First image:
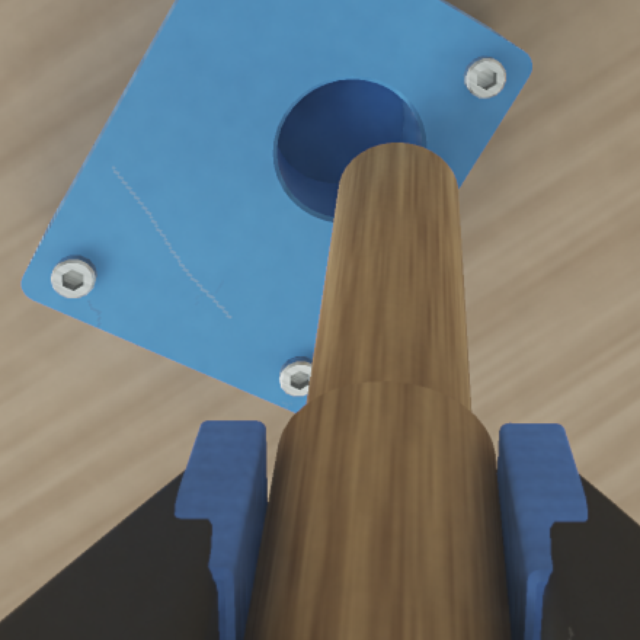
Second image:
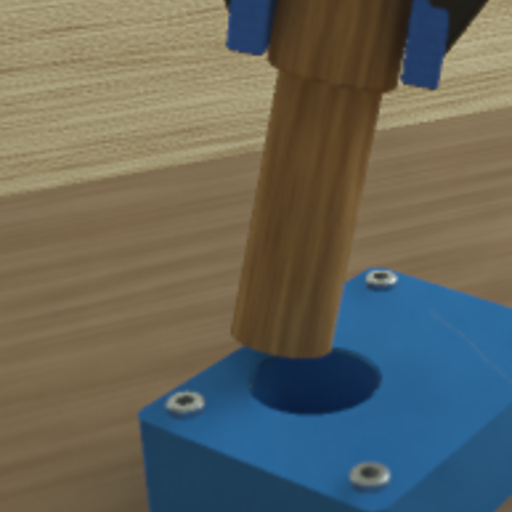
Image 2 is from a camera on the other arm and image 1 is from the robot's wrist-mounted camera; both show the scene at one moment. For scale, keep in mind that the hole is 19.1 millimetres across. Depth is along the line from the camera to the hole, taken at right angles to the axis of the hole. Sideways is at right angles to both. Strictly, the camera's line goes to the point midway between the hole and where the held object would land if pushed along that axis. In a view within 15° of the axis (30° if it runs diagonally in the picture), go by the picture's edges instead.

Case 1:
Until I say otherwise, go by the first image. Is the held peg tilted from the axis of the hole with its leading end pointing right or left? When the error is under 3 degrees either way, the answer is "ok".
right
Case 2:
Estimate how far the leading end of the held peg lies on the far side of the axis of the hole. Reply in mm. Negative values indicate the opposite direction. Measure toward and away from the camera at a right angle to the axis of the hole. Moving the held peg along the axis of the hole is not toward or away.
7
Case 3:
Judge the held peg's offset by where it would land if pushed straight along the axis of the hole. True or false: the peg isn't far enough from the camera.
False
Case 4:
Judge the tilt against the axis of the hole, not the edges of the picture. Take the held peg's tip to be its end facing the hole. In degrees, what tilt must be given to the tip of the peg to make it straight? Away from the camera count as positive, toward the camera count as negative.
+7.9°
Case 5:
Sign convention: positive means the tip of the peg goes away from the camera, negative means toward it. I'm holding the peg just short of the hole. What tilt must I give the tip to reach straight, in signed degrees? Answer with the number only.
7.9
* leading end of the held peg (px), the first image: (398, 194)
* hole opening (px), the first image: (350, 151)
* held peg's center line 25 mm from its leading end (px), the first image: (392, 329)
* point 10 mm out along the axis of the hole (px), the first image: (361, 177)
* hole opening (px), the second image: (315, 379)
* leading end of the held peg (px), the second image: (281, 340)
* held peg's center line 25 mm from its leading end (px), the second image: (311, 183)
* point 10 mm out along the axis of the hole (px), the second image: (312, 321)
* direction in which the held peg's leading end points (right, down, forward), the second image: [-0.23, 0.94, 0.25]
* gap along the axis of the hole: 4 mm
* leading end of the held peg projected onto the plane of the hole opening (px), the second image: (282, 362)
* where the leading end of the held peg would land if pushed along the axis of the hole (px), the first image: (393, 183)
